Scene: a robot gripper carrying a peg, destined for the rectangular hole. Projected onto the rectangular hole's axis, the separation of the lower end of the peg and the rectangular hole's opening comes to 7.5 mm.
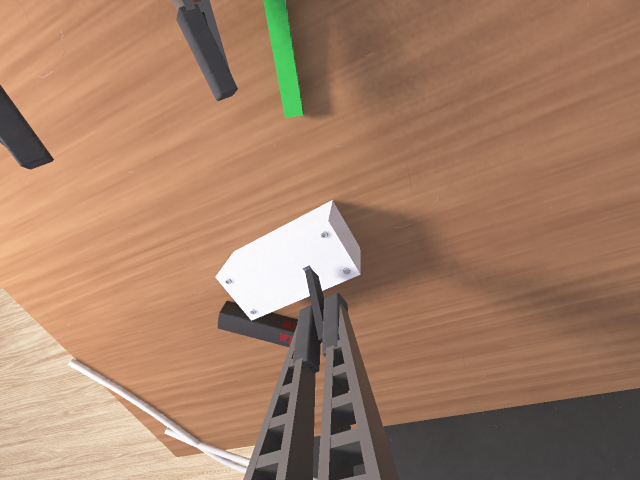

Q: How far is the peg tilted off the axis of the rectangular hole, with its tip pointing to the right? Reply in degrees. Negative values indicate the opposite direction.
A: -18
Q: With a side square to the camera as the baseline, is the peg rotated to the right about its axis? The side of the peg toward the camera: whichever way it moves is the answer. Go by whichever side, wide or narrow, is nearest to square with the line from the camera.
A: No
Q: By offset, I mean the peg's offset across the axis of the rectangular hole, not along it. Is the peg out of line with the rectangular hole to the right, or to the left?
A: right
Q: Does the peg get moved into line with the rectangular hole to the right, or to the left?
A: left
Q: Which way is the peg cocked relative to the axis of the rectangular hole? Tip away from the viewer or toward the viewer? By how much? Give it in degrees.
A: 7° toward
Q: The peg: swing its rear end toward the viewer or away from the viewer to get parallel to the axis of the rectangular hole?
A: Toward
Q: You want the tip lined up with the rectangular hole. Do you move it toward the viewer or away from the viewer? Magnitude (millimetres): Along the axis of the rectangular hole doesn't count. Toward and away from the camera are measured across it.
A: 5 mm away
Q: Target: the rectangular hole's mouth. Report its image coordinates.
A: (309, 272)
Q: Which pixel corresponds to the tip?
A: (311, 273)
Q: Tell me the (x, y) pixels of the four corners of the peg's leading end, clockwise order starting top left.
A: (304, 271), (310, 267), (318, 275), (312, 279)
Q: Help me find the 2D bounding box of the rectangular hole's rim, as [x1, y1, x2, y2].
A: [302, 265, 317, 280]
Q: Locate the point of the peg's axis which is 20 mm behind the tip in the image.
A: (318, 301)
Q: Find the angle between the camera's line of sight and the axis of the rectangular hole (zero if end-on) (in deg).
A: 33
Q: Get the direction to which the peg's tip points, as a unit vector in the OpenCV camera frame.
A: [-0.17, -0.62, 0.77]
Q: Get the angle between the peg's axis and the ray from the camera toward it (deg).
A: 43
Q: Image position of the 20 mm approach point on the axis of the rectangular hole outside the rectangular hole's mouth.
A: (304, 294)
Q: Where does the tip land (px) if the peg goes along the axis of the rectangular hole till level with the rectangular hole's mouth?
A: (313, 266)
